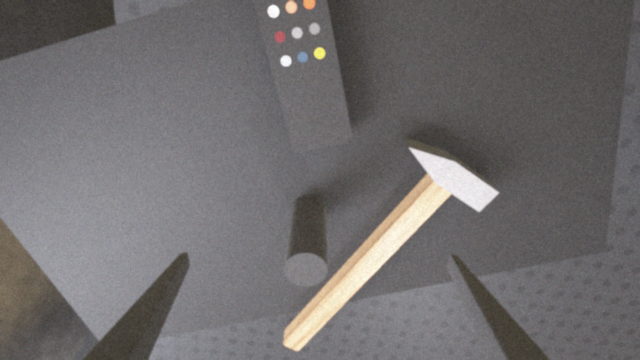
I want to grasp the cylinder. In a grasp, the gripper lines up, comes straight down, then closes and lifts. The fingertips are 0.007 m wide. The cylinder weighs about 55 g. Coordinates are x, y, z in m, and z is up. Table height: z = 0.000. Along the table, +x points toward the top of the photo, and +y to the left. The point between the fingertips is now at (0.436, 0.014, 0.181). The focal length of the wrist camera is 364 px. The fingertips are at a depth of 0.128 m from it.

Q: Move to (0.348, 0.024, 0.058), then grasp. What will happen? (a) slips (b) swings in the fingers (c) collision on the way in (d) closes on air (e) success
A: e

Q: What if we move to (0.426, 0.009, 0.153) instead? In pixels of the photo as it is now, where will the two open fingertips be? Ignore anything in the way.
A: (226, 233) and (436, 235)

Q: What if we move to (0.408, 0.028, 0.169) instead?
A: (175, 293) and (394, 295)
